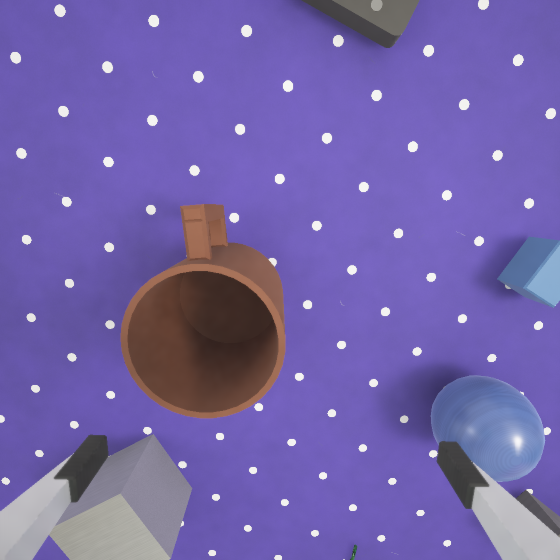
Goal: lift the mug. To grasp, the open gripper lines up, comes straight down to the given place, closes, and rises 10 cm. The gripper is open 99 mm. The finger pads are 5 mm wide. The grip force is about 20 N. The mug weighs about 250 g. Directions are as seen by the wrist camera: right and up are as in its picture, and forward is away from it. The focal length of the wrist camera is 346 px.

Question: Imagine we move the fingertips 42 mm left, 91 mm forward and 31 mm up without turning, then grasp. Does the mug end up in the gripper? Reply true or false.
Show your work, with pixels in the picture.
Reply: Open fingertips: [114, 312] and [289, 316]
Their height above the table: 73 mm
Way in: clear.
The fingers overlap it by 24 mm from their tips.
Width at the pads: 81 mm
Once gripped, the pads press on it about 10° from head-on.
Weight: about 250 g
Center of mass: [220, 302], 4 mm horizontally from the middle of where it's gripped
The pads can hold that.
Answer: true
